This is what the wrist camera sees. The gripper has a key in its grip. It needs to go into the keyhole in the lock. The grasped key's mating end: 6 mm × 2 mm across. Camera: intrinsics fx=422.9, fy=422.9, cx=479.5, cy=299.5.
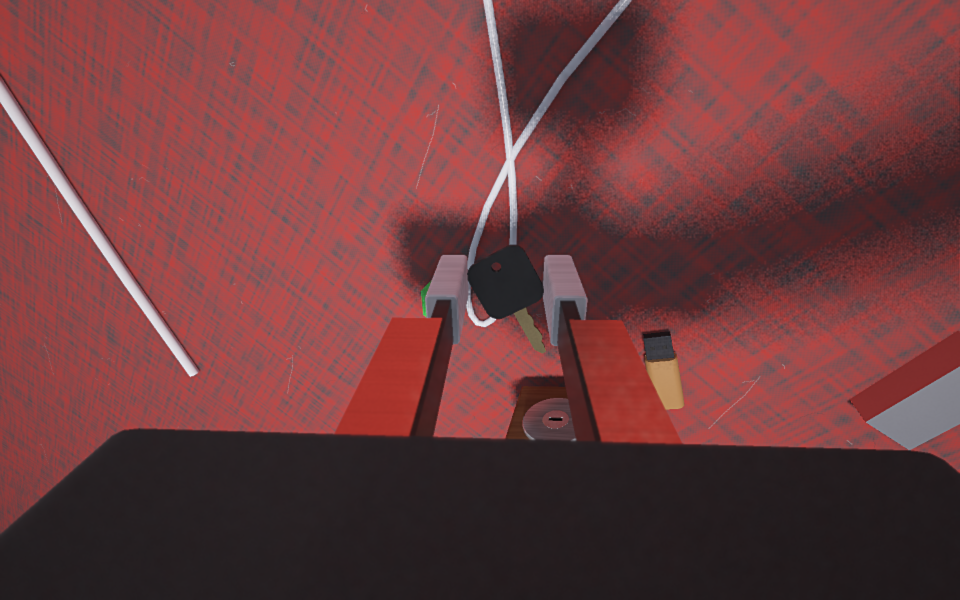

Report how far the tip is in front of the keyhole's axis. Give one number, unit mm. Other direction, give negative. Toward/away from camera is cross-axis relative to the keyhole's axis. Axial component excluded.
+1.8
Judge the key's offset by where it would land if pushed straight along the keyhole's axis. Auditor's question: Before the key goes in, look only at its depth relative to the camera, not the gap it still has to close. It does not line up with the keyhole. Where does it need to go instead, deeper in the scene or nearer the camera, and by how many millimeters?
Deeper in the scene, 1.8 mm
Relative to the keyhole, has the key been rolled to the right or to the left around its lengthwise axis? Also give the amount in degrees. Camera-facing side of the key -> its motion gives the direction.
right, 13.7°
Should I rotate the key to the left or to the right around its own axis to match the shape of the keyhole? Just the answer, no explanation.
left
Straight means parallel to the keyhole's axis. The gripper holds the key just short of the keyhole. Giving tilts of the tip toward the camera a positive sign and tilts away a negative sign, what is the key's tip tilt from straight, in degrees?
+6.0°
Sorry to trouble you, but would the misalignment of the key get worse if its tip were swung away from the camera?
No
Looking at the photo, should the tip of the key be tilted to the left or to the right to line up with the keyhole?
To the left.
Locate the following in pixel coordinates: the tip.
[544, 351]
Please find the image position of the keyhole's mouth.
[555, 419]
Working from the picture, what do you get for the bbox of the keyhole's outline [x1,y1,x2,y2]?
[548, 417, 562, 421]
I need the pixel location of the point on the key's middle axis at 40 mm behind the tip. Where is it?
[498, 270]
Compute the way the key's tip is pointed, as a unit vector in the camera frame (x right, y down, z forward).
[0.49, 0.83, 0.26]
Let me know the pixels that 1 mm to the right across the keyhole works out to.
2.2
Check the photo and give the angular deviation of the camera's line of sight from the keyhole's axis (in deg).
48.8°
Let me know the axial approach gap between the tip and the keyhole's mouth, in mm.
38.2 mm
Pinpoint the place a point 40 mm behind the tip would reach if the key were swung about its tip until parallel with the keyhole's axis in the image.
[529, 263]
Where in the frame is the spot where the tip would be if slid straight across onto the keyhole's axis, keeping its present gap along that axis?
[544, 349]
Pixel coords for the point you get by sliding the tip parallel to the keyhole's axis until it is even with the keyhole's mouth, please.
[555, 422]
